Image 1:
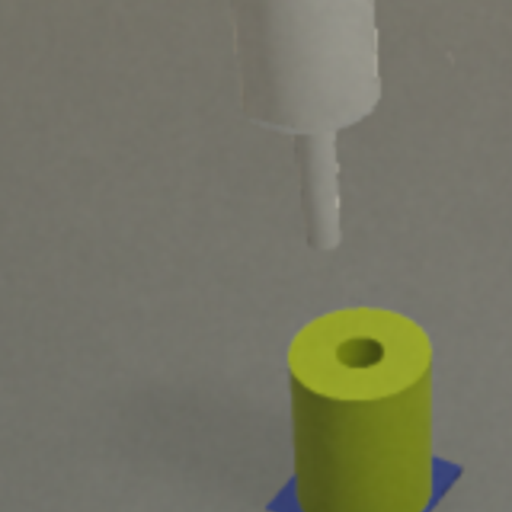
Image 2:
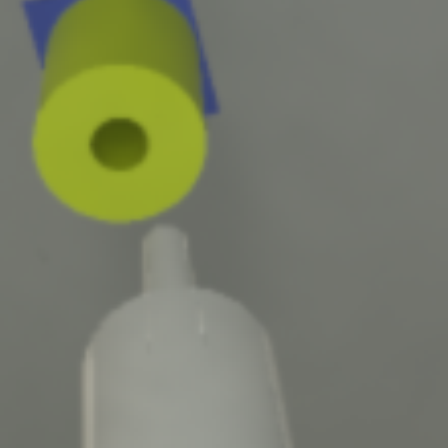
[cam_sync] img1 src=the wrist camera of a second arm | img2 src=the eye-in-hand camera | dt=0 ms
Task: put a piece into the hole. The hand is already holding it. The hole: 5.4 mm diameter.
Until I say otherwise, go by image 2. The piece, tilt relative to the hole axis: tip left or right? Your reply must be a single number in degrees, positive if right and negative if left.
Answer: -2
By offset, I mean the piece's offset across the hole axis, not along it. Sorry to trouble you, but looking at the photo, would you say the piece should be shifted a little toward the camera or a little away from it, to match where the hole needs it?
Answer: toward
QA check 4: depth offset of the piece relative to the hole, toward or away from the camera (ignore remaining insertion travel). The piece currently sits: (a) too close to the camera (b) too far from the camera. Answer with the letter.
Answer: b
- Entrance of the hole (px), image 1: x=359, y=352
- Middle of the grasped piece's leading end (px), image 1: x=323, y=239
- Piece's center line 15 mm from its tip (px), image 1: x=312, y=120
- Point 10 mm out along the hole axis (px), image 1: x=357, y=280
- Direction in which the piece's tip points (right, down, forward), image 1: [0.02, 0.86, 0.50]
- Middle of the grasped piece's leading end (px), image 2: x=165, y=244
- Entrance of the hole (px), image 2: x=119, y=144
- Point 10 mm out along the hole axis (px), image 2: x=118, y=195
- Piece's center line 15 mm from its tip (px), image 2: x=176, y=347
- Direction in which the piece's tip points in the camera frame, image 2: [-0.05, -0.31, 0.95]
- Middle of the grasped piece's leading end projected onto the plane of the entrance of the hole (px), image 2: x=163, y=151
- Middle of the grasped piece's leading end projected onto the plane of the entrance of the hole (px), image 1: x=329, y=367
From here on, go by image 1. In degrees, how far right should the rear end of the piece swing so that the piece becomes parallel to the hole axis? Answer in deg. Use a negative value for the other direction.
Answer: +2
